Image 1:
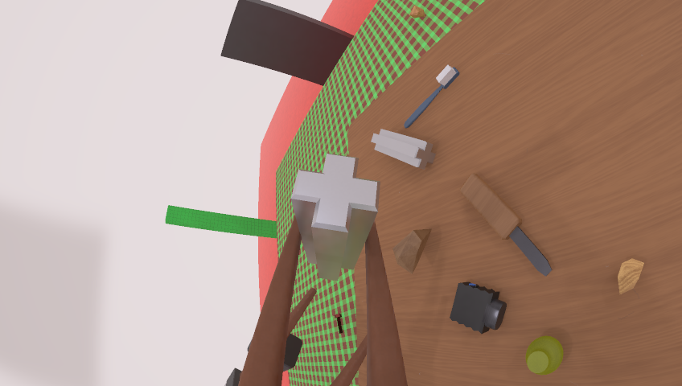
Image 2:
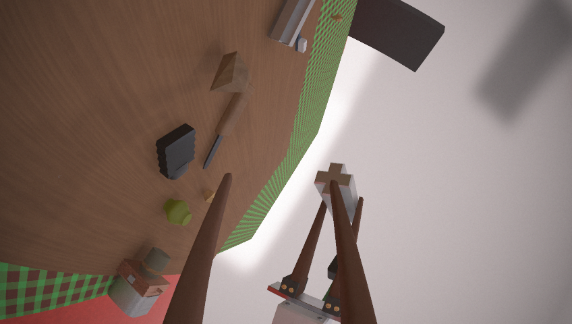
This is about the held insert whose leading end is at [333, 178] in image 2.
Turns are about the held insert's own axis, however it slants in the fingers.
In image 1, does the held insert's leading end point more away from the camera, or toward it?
Away
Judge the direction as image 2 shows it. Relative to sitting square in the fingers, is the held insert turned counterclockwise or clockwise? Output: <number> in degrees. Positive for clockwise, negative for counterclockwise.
-5.2
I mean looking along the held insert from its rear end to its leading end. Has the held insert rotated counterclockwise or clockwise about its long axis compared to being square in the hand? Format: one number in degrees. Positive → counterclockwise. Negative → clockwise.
-5.2
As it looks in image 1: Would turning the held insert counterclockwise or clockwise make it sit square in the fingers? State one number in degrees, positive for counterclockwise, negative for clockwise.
5.2
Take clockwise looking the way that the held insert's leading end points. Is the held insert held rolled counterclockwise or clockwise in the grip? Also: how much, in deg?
Clockwise, 5.2°
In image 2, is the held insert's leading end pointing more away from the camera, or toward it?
Toward
